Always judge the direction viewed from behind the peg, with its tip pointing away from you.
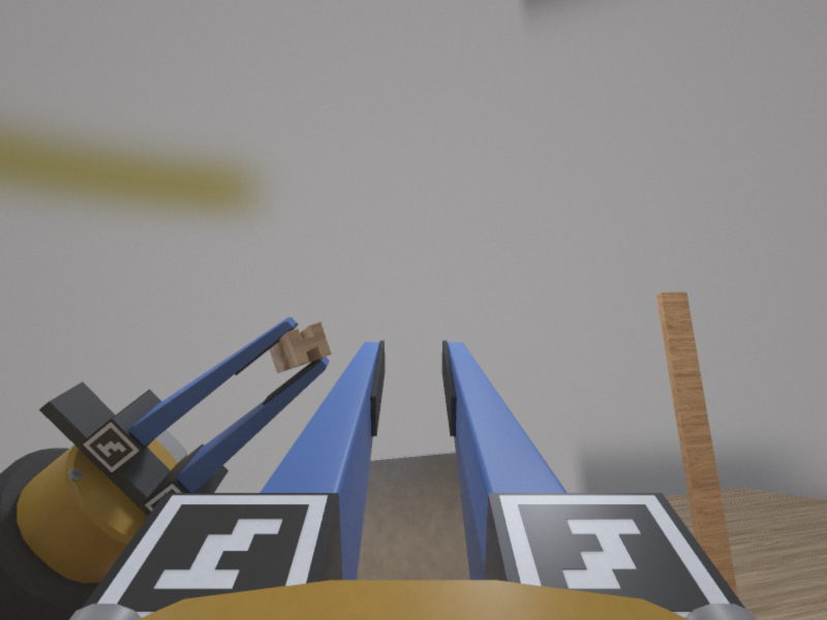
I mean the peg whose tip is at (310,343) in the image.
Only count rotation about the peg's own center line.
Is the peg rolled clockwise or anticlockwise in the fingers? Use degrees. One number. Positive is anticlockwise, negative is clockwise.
23

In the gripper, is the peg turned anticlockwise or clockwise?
Anticlockwise
